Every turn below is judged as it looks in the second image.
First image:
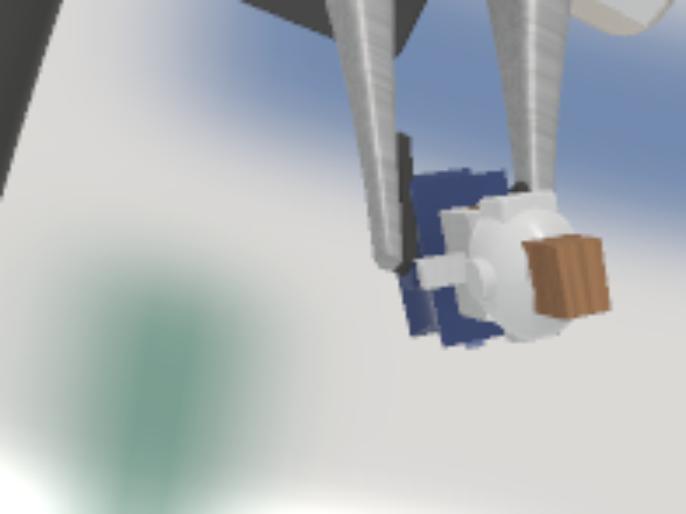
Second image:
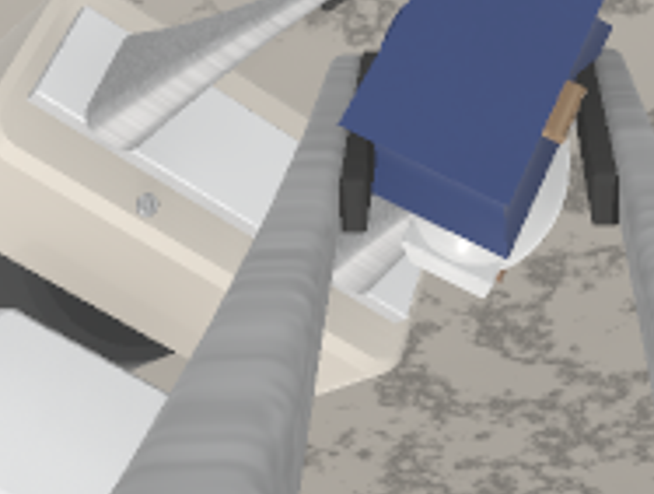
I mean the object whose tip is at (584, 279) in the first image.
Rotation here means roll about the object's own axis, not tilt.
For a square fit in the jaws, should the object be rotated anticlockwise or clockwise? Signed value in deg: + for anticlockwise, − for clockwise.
+27
